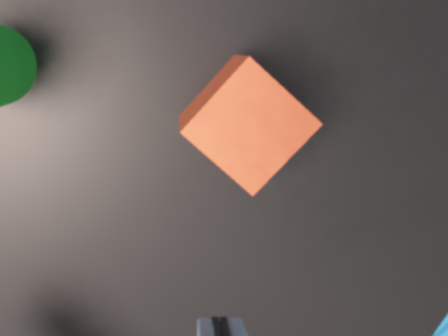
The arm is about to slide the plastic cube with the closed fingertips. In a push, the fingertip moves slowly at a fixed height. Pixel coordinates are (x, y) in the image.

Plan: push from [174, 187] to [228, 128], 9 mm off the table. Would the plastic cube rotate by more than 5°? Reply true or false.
false
